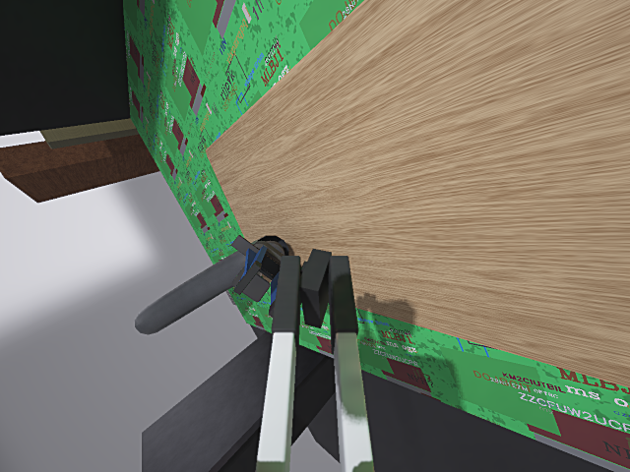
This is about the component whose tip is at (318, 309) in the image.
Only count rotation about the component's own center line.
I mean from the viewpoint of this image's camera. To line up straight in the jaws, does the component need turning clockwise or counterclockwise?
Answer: Counterclockwise
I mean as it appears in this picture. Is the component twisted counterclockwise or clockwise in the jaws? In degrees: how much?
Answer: 17 degrees clockwise
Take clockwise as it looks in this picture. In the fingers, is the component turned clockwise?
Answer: Yes
